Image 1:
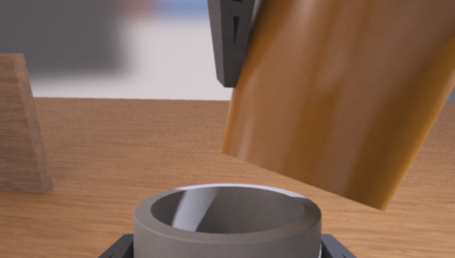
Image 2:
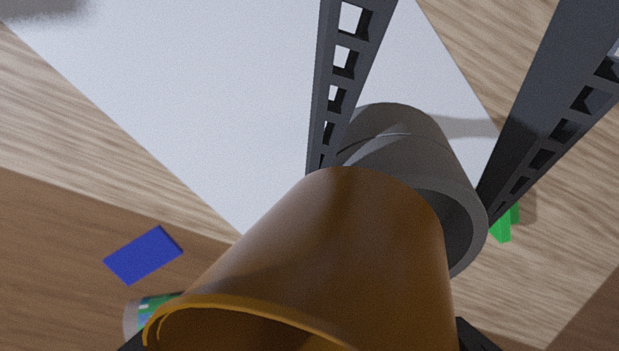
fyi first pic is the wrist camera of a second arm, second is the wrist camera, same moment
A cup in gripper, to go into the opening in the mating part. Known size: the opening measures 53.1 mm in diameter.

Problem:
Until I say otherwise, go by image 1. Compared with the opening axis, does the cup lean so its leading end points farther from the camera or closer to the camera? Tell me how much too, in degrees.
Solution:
9.1 degrees closer
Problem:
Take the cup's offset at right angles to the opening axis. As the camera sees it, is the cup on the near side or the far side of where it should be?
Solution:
the near side
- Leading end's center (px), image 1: (296, 179)
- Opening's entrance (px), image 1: (227, 203)
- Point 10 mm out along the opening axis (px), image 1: (227, 175)
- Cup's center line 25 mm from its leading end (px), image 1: (321, 105)
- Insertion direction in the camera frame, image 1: [0.00, 1.00, 0.04]
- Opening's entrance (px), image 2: (398, 244)
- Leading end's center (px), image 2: (359, 232)
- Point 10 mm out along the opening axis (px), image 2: (404, 266)
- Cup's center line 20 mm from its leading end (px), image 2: (341, 283)
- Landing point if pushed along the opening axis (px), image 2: (355, 208)
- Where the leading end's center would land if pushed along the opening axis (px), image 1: (296, 215)
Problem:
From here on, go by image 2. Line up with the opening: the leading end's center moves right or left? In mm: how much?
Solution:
11.9 mm right
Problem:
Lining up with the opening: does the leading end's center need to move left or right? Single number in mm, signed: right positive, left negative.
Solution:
11.9
